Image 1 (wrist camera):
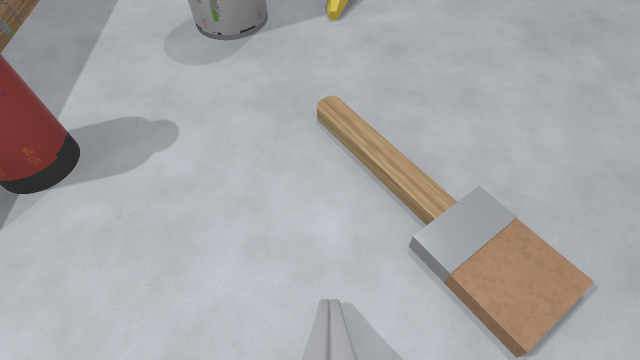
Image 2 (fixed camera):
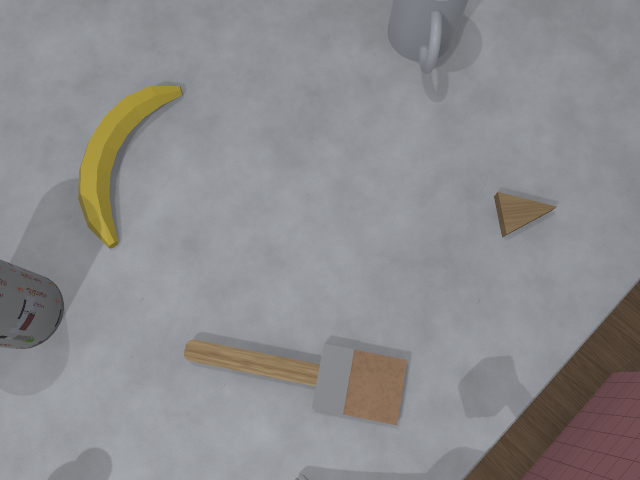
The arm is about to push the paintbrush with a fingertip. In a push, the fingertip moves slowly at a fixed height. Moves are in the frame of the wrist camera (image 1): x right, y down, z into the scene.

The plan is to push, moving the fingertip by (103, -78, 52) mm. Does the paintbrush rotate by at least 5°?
Yes

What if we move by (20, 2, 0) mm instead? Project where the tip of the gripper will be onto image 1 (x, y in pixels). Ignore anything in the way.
(370, 309)

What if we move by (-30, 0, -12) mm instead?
(265, 313)

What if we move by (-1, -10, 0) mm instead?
(327, 284)
